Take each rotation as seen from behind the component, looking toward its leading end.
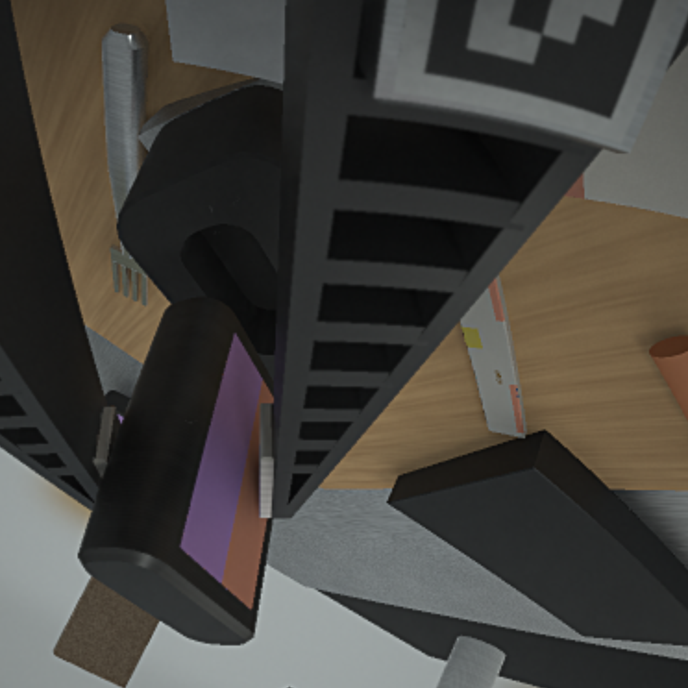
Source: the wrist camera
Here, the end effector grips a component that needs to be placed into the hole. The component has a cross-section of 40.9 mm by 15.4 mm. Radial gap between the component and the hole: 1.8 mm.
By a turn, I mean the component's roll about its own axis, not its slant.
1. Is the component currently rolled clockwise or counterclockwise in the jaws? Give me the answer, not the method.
counterclockwise
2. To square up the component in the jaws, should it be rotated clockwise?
yes
